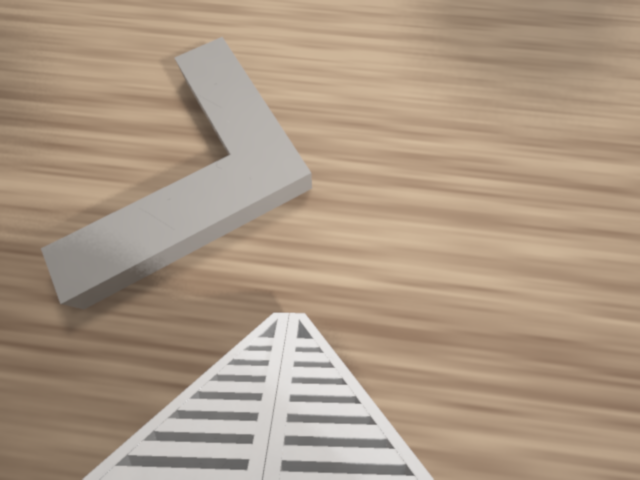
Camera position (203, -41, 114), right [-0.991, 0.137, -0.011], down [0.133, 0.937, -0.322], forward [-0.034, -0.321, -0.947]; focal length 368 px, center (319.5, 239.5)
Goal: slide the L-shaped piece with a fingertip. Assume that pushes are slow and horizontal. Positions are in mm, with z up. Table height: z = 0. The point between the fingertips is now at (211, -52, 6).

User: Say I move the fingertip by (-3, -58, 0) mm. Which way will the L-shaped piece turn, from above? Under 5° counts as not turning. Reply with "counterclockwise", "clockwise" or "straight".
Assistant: counterclockwise

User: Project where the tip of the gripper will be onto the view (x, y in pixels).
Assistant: (279, 152)

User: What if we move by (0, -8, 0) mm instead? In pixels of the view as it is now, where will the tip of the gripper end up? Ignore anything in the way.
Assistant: (287, 302)
